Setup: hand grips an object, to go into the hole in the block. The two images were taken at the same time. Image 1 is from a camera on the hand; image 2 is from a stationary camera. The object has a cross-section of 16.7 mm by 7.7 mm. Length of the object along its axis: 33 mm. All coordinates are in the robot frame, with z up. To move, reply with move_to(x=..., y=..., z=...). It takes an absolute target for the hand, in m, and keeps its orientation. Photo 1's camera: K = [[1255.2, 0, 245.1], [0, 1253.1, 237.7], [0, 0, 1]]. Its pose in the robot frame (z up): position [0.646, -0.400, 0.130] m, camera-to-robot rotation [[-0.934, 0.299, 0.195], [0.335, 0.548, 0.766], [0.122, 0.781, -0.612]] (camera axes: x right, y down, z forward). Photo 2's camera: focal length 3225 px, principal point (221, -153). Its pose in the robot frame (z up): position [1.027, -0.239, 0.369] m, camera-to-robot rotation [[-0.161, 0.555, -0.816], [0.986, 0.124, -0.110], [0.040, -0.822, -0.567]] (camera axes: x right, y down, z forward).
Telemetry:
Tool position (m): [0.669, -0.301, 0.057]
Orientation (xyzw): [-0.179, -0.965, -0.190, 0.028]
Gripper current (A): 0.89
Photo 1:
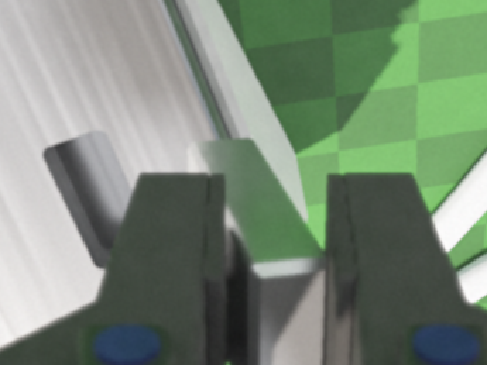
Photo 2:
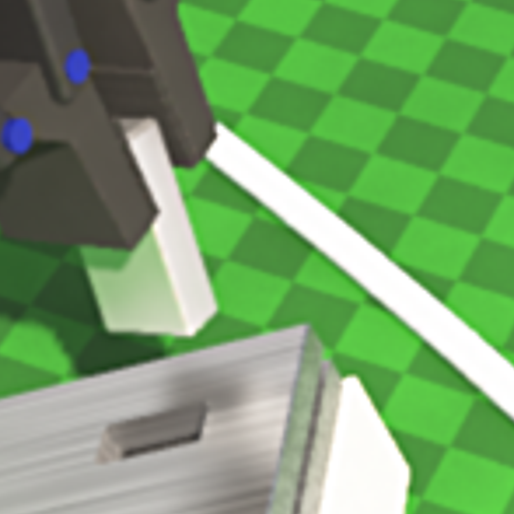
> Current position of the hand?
[0.669, -0.301, 0.057]
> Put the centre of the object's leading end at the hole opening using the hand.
move_to(x=0.684, y=-0.300, z=0.050)
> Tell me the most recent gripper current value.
0.89 A
